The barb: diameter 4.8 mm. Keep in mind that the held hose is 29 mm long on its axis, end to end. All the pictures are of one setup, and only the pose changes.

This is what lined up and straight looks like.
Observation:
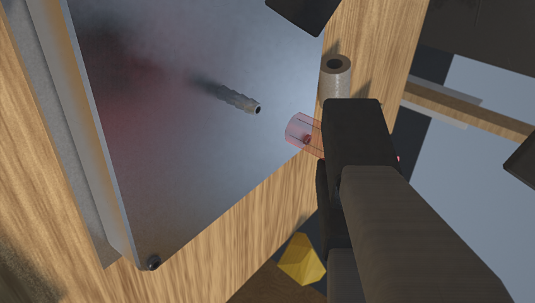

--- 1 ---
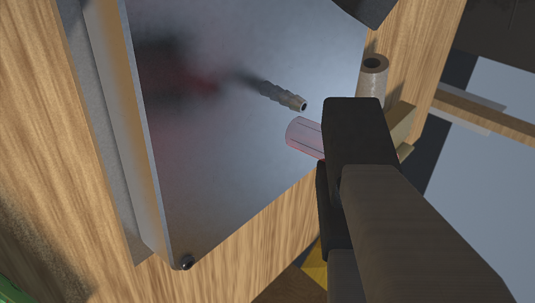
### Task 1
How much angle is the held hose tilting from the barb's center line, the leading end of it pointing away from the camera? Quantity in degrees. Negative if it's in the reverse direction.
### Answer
+2.8
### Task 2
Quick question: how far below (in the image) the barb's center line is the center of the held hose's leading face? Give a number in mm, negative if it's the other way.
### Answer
+7.2

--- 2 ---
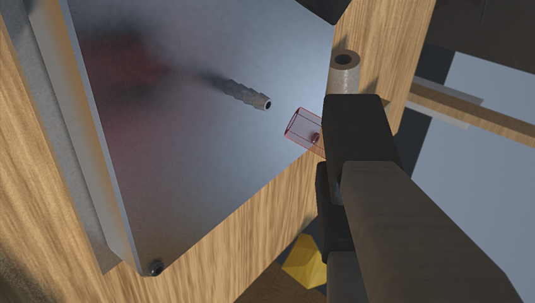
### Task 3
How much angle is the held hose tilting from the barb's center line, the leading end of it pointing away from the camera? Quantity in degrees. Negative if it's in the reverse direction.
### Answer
-20.2
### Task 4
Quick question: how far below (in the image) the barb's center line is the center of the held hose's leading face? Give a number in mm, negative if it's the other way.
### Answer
+1.2

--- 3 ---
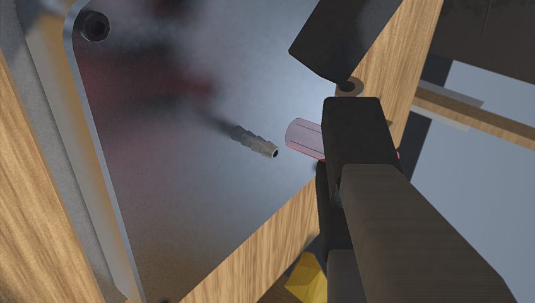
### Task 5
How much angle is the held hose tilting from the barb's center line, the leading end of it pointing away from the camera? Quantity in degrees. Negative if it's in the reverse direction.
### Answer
+5.3
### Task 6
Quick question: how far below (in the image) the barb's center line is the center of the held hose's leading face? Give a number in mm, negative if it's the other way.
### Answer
-7.6

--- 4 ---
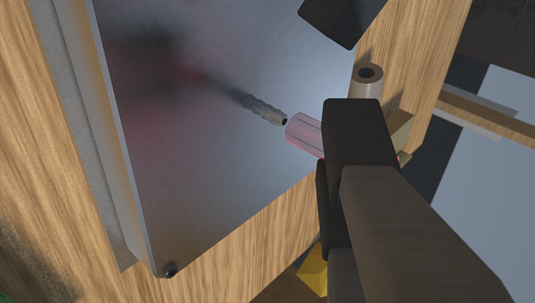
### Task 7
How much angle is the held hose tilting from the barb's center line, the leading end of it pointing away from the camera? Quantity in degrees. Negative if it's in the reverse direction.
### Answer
-3.4
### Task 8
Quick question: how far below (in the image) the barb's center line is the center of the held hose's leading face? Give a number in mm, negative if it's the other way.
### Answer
0.0

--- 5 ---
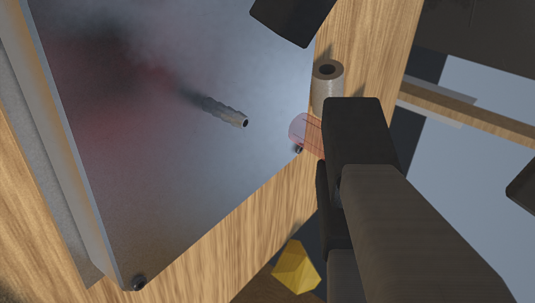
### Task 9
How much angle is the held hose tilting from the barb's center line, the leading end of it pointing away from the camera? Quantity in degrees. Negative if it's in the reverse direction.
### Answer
+12.1
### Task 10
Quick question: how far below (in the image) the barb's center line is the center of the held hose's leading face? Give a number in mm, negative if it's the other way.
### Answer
-5.6

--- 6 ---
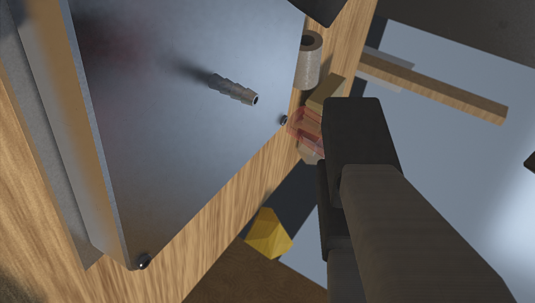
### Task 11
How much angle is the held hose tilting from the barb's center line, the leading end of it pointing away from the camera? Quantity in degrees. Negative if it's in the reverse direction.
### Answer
+8.9
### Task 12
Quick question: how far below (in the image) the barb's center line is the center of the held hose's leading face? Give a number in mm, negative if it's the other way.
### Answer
+0.1
